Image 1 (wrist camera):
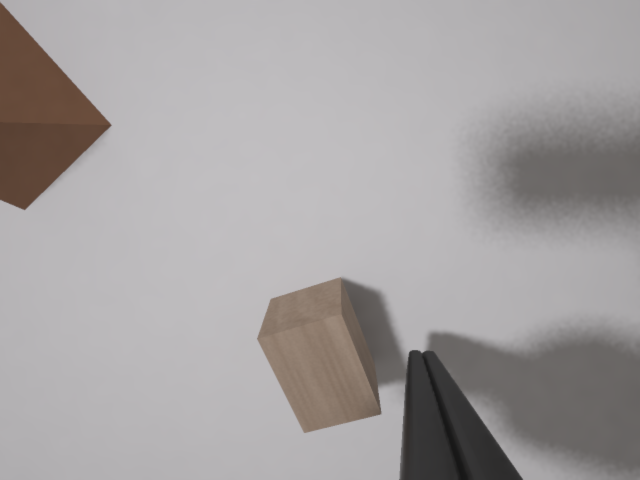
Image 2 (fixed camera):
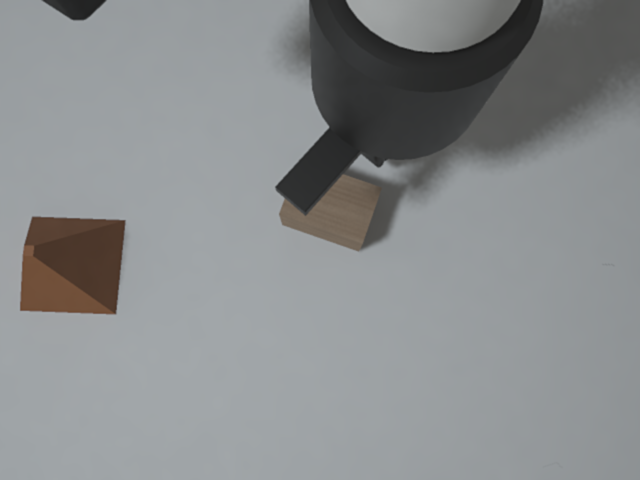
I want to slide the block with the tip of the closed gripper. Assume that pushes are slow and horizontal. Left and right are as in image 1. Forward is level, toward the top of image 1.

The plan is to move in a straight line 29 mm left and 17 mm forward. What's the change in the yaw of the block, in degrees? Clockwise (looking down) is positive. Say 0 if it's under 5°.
-27
